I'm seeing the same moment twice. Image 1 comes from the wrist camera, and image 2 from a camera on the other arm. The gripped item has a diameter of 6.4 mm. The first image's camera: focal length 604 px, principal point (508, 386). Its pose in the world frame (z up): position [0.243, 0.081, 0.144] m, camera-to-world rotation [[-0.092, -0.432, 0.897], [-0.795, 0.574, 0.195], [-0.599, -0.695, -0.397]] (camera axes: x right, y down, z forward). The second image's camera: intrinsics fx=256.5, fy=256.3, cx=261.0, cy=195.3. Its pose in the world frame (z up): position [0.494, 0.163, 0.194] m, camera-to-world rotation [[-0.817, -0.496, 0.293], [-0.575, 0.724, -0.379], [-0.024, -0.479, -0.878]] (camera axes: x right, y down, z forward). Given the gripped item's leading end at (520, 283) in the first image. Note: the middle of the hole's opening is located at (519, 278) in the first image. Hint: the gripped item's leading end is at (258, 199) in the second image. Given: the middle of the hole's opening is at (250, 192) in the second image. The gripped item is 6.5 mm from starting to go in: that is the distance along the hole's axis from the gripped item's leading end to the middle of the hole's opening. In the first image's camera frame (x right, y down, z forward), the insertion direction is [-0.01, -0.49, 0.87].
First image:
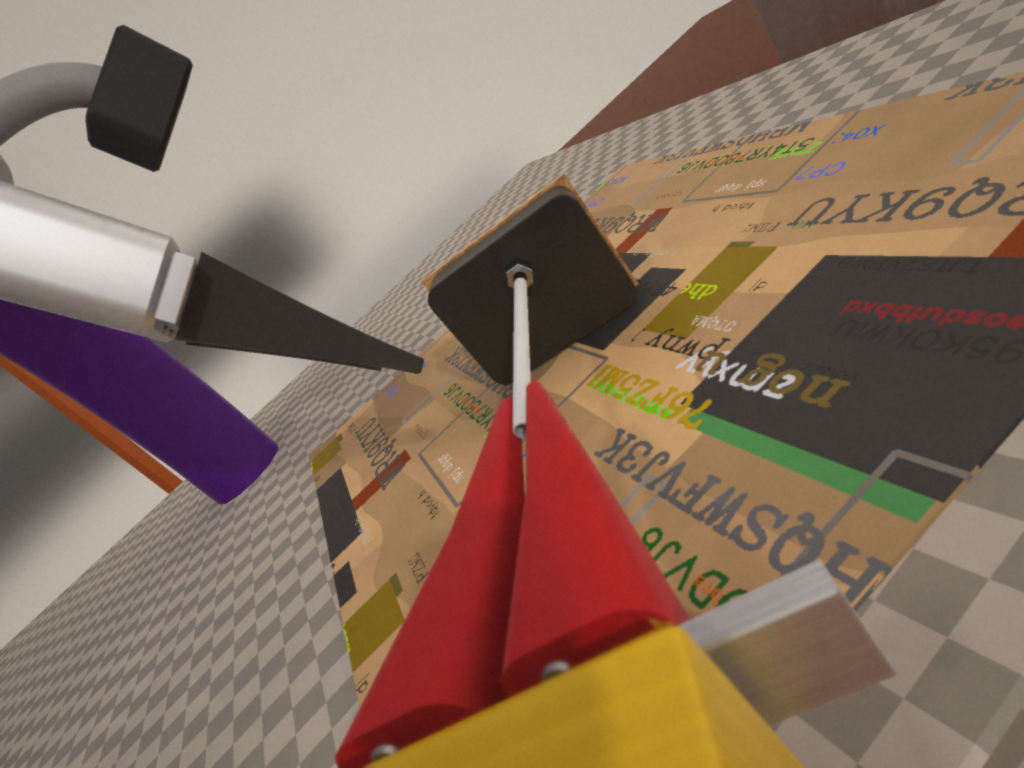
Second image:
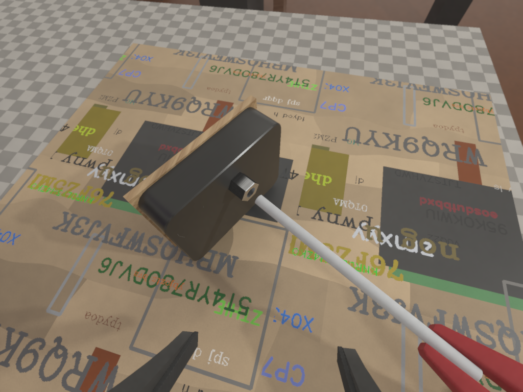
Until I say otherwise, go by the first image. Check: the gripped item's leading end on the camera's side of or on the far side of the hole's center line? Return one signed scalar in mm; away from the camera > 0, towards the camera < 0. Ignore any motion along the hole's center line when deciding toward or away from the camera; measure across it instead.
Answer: +1
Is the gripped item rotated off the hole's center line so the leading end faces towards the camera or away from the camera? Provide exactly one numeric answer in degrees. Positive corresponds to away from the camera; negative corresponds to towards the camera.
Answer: -1
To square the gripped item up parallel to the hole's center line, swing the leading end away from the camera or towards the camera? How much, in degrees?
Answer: 1° away
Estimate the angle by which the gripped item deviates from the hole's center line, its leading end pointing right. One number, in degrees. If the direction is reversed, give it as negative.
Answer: +1
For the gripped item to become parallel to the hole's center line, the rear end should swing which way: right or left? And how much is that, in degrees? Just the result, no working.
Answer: 1° right
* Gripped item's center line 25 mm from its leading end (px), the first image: (520, 302)
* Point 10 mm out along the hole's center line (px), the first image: (520, 284)
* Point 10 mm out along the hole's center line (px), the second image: (263, 201)
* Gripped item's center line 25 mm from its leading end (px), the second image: (289, 224)
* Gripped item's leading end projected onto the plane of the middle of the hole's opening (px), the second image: (250, 193)
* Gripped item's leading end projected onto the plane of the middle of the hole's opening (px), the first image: (520, 279)
